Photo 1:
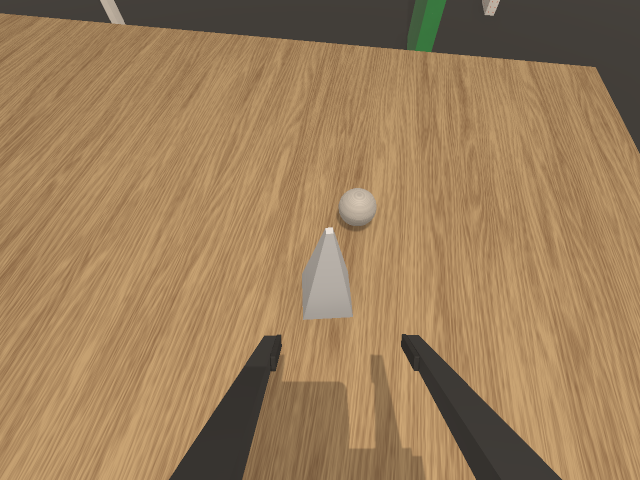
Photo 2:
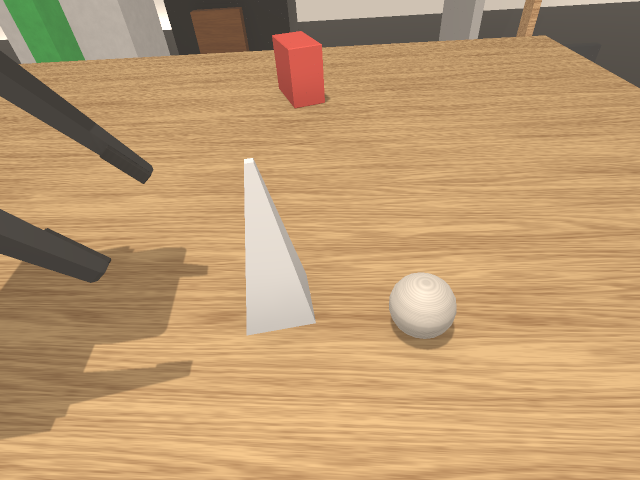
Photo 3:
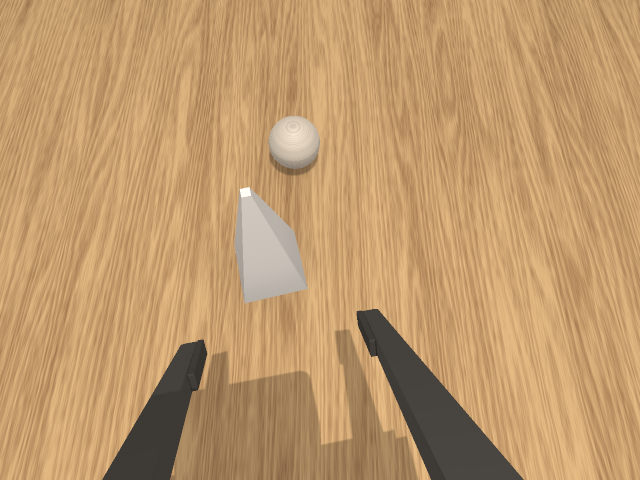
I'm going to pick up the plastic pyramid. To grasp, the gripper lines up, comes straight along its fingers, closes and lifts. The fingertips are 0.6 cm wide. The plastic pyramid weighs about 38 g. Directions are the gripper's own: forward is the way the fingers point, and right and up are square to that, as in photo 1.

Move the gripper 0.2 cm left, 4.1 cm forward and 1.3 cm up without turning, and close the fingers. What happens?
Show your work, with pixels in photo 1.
Open fingertips: (287, 288) and (381, 287)
Their height above the table: 4.8 cm
Way in: clear.
Between the pads: nothing. They close 0.5 cm short of it.
Answer: The fingers miss it, and close on air.

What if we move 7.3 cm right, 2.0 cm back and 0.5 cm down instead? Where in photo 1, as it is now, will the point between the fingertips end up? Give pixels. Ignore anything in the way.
(524, 373)

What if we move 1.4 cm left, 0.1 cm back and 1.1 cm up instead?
(311, 319)

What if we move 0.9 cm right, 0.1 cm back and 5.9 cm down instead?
(358, 454)

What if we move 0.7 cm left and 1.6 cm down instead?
(327, 371)

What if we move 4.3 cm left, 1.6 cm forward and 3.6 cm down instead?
(258, 389)

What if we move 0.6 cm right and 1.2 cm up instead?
(355, 316)

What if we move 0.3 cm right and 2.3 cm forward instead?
(344, 320)
